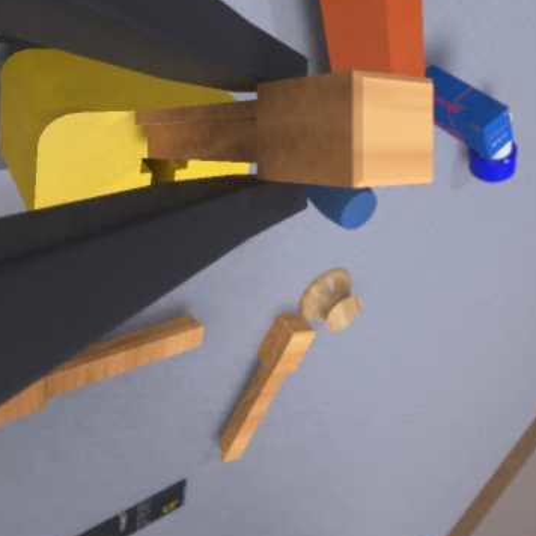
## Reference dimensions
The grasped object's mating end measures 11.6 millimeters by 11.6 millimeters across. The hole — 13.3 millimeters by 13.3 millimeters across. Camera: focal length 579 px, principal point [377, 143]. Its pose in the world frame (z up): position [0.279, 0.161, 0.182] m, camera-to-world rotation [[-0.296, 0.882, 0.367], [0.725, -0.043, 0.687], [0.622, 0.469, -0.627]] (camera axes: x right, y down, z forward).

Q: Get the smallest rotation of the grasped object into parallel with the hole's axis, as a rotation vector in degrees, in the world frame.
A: [-1, 28, 0]
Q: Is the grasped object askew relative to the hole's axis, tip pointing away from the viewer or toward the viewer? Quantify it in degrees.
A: 23° away
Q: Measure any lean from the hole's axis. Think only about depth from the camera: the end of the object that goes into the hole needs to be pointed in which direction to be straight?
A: Toward the camera
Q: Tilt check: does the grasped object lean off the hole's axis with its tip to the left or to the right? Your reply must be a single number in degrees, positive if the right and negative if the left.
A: -17
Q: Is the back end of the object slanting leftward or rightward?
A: It slants rightward.
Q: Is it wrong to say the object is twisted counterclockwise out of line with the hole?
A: Yes
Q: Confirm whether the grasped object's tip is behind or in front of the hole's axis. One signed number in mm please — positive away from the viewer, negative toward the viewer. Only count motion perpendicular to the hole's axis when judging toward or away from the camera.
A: -14.7
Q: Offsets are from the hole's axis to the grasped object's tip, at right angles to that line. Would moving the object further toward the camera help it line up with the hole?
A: No
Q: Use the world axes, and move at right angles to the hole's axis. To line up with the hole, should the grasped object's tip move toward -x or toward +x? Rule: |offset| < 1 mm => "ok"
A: +x
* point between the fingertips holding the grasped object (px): [269, 133]
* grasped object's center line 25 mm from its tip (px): [201, 134]
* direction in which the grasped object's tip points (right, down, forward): [-0.68, 0.00, 0.74]
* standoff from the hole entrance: 3.1 mm
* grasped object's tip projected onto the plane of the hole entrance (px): [153, 130]
